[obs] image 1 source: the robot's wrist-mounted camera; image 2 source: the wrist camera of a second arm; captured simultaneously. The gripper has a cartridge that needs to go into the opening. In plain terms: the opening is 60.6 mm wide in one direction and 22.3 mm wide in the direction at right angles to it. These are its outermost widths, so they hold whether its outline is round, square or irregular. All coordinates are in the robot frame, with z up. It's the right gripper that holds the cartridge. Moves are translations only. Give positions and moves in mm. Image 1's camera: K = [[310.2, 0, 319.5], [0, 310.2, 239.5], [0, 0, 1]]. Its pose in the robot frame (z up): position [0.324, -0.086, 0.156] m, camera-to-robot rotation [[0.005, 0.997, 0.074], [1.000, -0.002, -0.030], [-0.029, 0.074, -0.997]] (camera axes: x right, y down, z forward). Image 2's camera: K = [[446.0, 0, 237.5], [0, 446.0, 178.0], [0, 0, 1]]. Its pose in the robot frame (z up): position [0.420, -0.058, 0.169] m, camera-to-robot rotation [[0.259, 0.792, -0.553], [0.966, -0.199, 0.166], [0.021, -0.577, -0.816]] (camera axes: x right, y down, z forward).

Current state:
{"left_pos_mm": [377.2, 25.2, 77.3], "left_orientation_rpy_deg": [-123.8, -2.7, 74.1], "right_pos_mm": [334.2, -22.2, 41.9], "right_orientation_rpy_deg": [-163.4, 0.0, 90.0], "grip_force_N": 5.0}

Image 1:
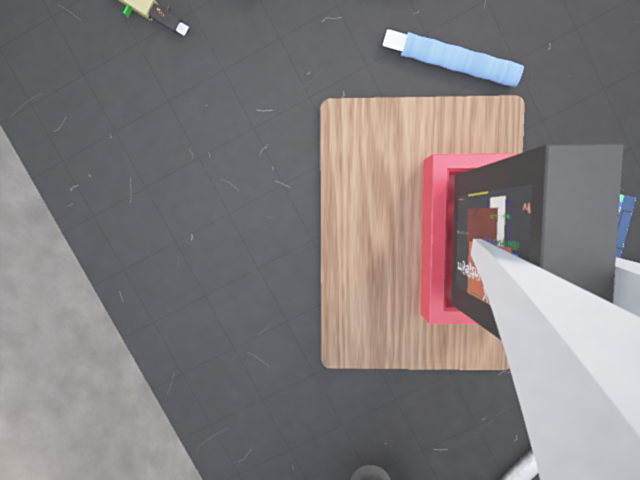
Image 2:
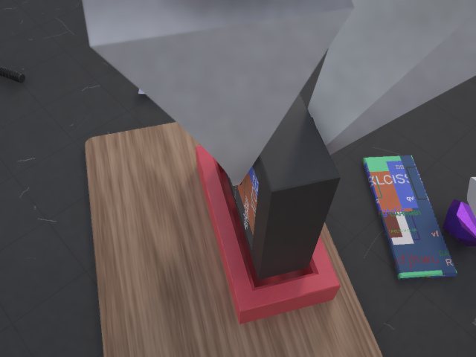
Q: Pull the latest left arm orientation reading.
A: [-123.8, -2.7, 74.1]
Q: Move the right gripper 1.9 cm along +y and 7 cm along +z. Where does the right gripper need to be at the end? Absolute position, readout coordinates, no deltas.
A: [334.2, -3.2, 111.9]
